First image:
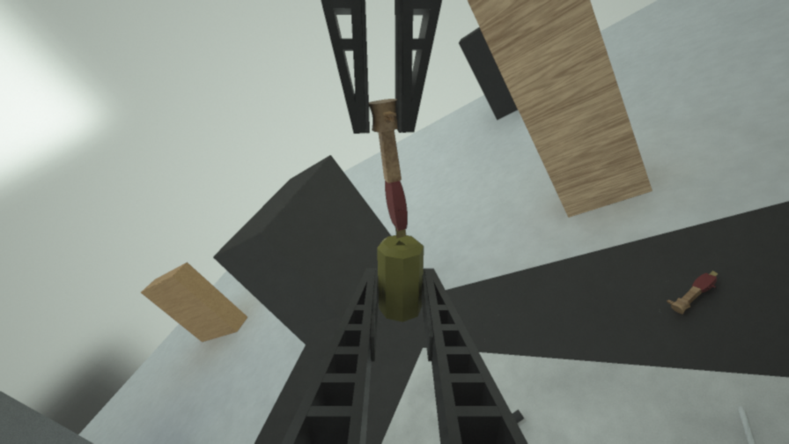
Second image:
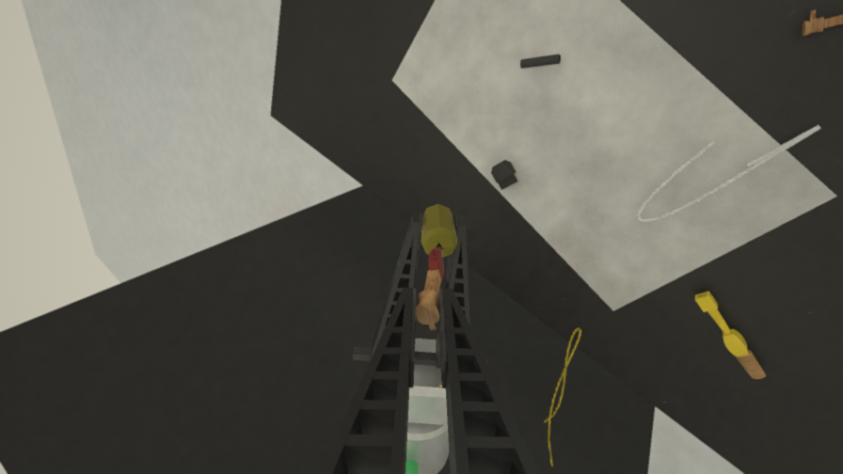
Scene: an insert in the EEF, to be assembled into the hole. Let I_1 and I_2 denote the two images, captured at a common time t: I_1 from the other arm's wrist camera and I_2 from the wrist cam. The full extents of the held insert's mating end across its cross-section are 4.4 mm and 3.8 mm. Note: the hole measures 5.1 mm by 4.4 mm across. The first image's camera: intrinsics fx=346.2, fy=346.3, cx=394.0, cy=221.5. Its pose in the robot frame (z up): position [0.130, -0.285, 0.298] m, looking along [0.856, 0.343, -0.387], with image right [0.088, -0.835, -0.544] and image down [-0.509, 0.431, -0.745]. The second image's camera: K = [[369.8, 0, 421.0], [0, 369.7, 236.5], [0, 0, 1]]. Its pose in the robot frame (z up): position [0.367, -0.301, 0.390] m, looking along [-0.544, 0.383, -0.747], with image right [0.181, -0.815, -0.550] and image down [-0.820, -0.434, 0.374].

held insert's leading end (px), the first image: [400, 236]
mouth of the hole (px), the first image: [400, 243]
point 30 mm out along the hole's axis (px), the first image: [400, 176]
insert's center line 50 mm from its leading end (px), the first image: [383, 115]
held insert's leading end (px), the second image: [439, 250]
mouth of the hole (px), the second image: [439, 247]
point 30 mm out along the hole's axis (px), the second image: [441, 276]
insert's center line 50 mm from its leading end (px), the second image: [428, 307]
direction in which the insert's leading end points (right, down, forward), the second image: [0.14, -0.46, 0.88]
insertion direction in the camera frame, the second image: [0.01, -0.46, 0.89]
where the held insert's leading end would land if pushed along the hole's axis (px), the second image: [439, 247]
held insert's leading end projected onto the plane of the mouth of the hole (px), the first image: [400, 243]
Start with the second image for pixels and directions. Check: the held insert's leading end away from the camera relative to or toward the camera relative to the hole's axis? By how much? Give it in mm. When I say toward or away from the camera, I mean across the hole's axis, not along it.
away, 0.1 mm
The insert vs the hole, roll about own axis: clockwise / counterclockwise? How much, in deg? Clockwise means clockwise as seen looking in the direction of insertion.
Can't tell exactly from this view: probably between 4.0° counterclockwise and 38.0° counterclockwise. I'd look again from closer, or from another side.
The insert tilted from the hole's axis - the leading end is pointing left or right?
right
